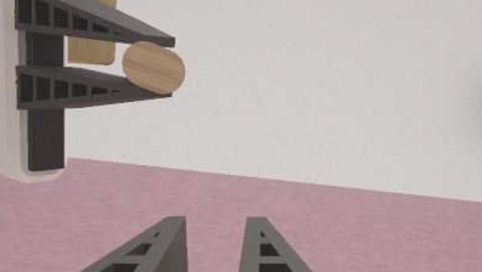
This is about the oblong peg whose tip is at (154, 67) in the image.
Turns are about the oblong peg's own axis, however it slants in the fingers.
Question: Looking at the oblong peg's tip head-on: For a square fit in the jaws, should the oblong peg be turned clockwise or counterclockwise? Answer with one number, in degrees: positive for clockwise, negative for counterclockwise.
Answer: -16
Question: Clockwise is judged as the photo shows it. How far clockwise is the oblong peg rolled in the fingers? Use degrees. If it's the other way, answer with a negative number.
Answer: 16
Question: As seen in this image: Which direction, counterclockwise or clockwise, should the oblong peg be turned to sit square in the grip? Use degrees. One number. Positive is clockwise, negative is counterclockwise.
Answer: -16
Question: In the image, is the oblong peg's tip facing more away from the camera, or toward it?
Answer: toward
